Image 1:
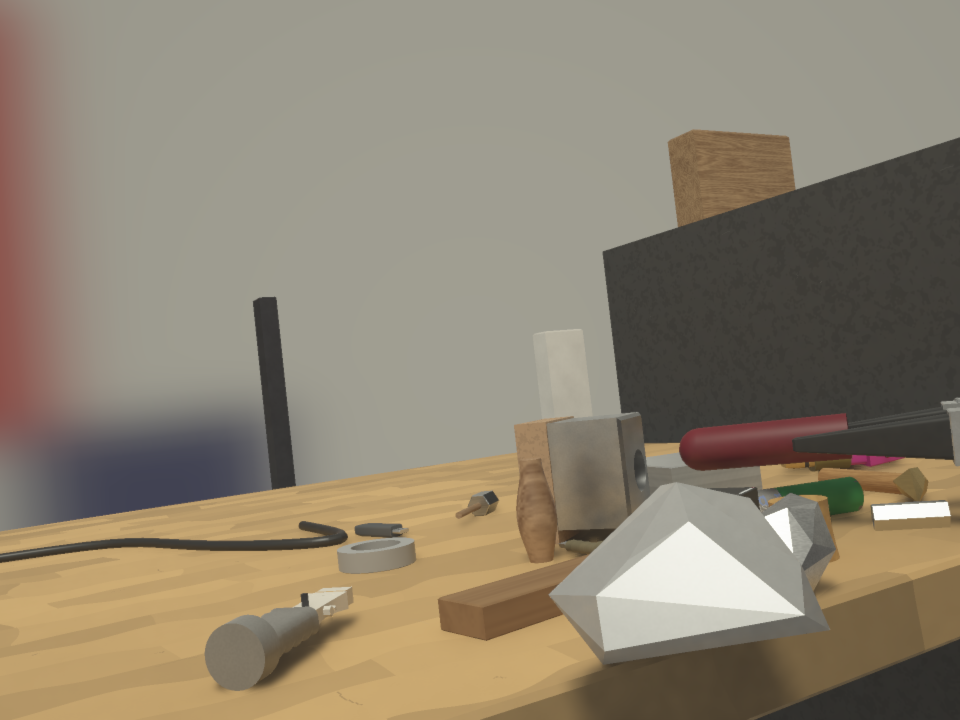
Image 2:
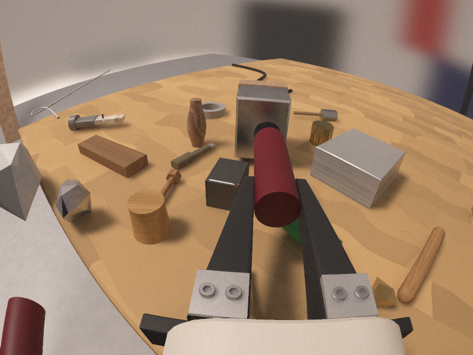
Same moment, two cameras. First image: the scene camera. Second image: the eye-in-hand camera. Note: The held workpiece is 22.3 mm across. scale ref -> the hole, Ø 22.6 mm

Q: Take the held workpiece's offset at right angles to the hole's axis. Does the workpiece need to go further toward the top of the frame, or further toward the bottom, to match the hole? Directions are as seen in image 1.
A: Further toward the bottom

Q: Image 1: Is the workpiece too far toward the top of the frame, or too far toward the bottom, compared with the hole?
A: Too far toward the top
